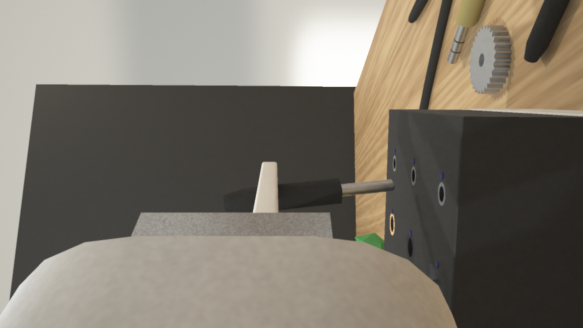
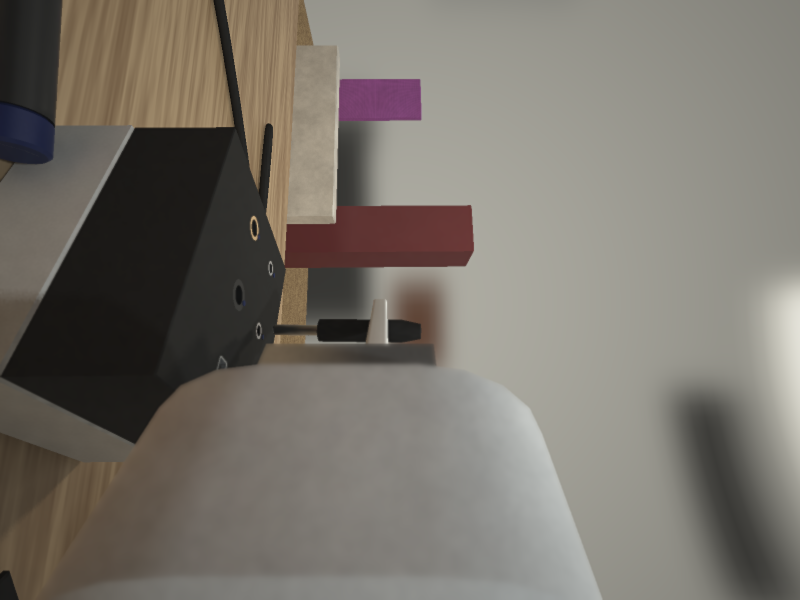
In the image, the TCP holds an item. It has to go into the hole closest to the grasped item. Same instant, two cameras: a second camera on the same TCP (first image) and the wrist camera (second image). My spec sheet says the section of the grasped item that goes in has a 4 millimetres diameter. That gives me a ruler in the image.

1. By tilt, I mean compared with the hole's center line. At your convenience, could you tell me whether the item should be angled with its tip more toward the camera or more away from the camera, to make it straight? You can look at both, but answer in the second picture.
Toward
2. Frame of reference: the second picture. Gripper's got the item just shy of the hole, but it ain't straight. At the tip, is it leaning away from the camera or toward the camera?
Away
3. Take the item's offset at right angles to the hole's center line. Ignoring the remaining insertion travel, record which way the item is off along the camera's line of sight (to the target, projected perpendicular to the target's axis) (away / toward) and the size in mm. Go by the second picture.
Toward, 3 mm
